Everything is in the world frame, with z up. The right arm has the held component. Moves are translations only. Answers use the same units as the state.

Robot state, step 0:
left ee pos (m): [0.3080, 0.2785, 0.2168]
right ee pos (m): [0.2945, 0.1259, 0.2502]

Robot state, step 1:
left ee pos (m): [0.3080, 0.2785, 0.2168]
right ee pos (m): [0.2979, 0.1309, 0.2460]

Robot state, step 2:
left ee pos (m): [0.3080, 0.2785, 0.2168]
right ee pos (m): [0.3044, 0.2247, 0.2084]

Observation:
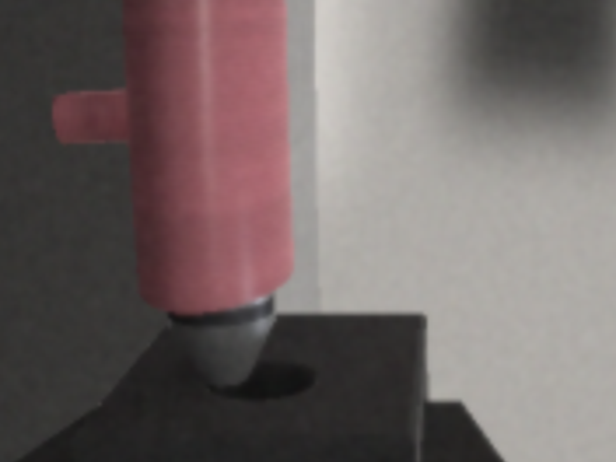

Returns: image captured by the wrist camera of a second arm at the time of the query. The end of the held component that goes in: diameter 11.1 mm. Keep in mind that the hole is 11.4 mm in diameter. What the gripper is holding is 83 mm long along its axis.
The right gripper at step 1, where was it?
[0.2979, 0.1309, 0.2460]

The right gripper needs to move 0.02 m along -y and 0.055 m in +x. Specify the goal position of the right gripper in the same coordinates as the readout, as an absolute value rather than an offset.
[0.3594, 0.2047, 0.2084]
